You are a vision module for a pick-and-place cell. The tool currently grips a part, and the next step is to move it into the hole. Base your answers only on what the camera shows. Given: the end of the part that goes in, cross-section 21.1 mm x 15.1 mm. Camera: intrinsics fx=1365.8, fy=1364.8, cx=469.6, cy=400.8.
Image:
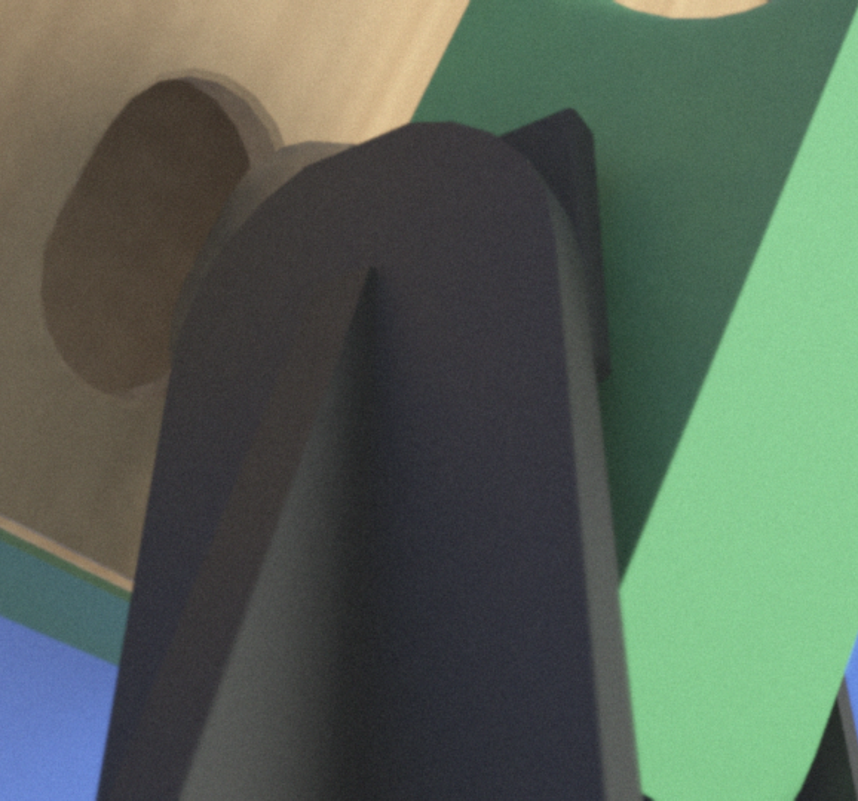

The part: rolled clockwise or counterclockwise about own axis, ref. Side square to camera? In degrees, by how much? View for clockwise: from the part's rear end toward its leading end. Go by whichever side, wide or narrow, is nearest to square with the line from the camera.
22.6° clockwise
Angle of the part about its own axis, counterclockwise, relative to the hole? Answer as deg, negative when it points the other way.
0.0
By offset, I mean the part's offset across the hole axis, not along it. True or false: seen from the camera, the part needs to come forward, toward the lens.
True
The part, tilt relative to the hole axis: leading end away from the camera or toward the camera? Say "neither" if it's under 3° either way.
neither
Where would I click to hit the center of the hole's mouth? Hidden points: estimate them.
(176, 240)
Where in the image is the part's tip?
(278, 297)
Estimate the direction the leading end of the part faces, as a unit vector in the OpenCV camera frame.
[-0.76, -0.17, 0.63]
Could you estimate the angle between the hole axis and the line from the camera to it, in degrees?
38.1
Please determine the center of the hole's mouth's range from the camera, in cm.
9.1 cm
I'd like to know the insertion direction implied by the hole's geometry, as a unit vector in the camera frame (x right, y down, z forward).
[-0.76, -0.17, 0.63]
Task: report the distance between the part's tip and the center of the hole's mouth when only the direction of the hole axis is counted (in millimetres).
5.5
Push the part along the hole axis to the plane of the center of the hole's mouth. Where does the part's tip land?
(223, 287)
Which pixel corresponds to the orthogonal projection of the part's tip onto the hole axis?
(232, 249)
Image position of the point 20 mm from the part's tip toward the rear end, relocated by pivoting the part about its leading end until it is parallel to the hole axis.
(521, 340)
